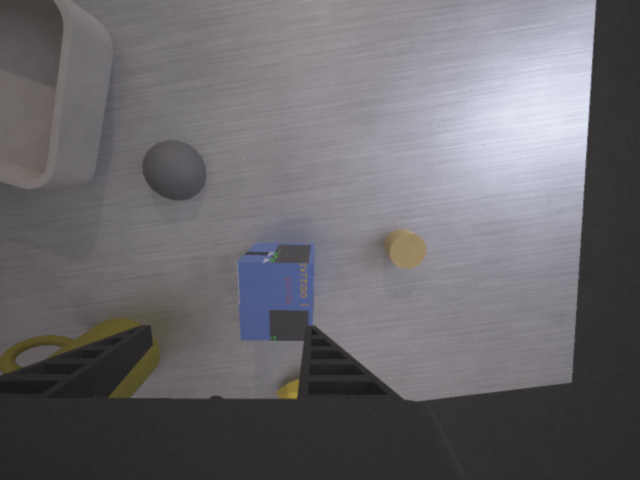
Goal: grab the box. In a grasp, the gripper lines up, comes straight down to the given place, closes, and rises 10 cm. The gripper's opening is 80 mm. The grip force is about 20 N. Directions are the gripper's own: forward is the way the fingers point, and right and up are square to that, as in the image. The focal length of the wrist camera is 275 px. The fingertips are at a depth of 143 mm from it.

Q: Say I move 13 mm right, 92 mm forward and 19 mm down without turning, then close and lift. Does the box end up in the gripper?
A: Yes

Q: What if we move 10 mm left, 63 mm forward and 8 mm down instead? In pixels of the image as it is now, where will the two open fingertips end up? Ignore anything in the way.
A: [189, 298] and [296, 298]

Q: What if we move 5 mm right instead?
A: [161, 334] and [314, 335]
